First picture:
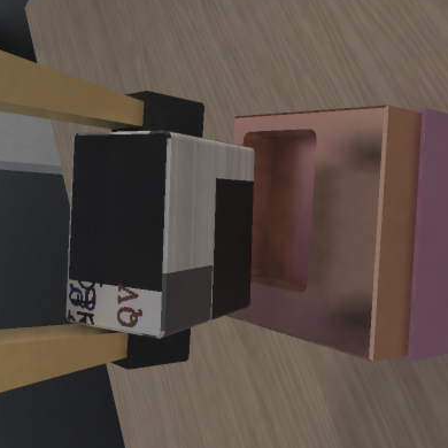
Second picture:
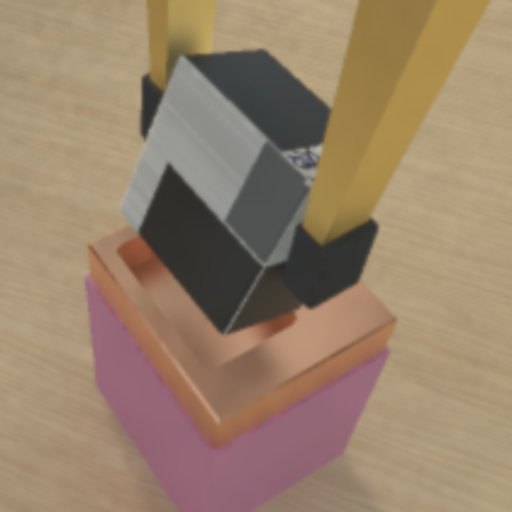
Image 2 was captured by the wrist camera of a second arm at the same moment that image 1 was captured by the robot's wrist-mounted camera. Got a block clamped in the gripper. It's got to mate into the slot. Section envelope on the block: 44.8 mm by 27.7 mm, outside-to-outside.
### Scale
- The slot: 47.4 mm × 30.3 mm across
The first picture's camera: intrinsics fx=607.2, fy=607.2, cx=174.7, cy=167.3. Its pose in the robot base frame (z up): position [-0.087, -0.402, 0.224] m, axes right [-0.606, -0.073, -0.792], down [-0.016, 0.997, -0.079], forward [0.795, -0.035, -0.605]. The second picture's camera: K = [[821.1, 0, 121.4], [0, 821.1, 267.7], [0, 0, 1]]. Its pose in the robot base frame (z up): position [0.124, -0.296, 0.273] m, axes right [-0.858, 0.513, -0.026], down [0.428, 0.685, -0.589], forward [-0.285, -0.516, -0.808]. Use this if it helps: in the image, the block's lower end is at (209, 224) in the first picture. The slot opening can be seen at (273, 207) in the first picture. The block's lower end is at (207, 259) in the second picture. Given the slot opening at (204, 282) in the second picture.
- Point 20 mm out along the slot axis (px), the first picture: (224, 204)
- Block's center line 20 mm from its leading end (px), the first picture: (173, 226)
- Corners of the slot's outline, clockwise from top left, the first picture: (243, 131), (317, 128), (306, 294), (233, 277)
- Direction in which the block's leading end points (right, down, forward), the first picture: [0.52, 0.05, 0.85]
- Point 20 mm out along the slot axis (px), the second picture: (208, 238)
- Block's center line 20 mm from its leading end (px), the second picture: (239, 198)
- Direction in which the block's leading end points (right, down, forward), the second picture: [-0.30, 0.69, 0.66]
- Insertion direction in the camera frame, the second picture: [0.03, 0.59, 0.81]
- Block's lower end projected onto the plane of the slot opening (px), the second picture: (203, 305)
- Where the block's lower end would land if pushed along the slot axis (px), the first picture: (261, 226)
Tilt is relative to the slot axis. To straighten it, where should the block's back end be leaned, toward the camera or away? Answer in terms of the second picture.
It should be leaned toward the camera.
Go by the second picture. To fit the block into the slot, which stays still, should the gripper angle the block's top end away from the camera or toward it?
Angle the top end 13 degrees toward the camera.
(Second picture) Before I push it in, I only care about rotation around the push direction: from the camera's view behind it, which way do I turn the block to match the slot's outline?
Clockwise
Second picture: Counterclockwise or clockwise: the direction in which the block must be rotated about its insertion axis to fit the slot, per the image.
clockwise
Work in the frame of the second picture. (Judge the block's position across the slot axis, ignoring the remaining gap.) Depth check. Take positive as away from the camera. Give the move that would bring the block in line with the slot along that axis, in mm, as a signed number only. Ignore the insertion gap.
+7.6
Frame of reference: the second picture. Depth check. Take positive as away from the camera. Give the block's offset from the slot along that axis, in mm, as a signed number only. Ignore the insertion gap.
-7.6
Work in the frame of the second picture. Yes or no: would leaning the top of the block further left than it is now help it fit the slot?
yes
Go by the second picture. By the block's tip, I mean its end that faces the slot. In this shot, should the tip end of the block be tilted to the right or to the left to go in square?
It should be tilted to the right.
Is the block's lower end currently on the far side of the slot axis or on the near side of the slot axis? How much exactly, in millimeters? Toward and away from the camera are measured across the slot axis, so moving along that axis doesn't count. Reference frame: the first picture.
4.8 mm to the far side
